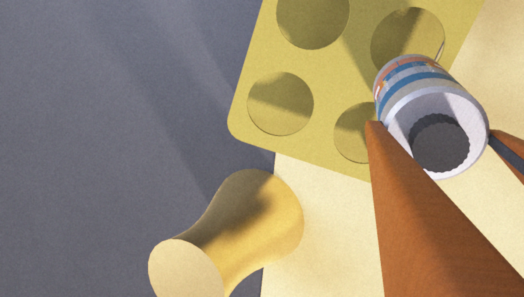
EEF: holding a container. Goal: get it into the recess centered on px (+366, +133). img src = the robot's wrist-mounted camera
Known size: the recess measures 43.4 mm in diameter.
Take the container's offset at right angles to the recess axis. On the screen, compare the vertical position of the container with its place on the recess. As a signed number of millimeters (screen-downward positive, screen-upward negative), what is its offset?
-33 mm

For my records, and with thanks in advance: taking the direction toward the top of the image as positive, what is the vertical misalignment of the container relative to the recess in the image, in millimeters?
+33 mm

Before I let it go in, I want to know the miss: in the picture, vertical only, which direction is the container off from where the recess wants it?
Up

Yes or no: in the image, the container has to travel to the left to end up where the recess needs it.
Yes

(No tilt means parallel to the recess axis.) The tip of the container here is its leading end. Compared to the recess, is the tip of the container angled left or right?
Right.

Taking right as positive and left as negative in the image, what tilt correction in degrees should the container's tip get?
-7°

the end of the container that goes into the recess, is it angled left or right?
right
